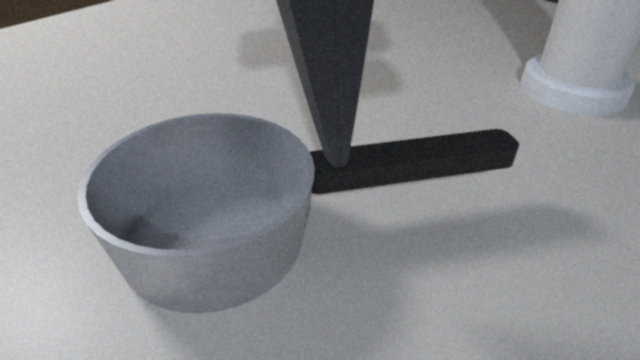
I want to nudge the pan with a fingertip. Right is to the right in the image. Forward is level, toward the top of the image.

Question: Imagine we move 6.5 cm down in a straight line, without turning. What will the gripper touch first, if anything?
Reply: The pan
